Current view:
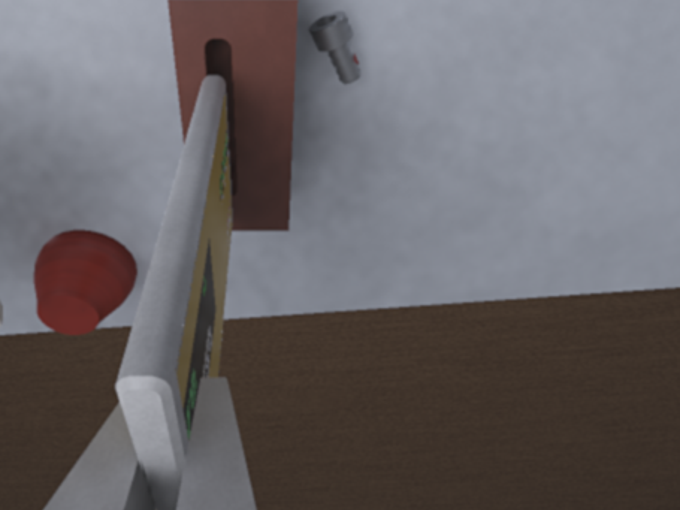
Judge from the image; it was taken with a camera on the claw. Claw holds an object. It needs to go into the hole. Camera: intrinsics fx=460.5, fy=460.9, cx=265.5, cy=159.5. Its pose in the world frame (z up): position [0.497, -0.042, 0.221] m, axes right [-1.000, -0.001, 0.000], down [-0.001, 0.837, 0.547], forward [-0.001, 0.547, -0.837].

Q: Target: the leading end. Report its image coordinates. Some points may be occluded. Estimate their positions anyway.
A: (219, 156)
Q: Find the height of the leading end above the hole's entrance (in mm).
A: 7.6
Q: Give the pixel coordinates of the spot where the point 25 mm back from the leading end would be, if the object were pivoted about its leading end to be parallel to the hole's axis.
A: (213, 195)
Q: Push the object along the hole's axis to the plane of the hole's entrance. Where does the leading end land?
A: (220, 146)
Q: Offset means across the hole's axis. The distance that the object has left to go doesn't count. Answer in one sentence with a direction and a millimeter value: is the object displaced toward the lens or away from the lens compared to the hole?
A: It is displaced 9.6 mm away from the lens.
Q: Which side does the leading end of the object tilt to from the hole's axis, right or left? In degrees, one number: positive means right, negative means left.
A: 0
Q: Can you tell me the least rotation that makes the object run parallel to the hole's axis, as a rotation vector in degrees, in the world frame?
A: [0, 0, 0]
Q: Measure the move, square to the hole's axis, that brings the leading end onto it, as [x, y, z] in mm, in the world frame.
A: [-1.2, -9.5, 0.0]
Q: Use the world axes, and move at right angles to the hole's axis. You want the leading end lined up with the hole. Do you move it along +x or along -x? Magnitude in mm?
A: 1.2 mm -x
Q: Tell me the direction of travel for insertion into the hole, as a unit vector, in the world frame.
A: [0.00, 0.00, -1.00]
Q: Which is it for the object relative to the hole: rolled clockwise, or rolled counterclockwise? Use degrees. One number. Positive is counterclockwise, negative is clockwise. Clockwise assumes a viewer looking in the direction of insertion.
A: 0
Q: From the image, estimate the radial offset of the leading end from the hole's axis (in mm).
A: 9.6
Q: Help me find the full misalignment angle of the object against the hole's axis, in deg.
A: 0
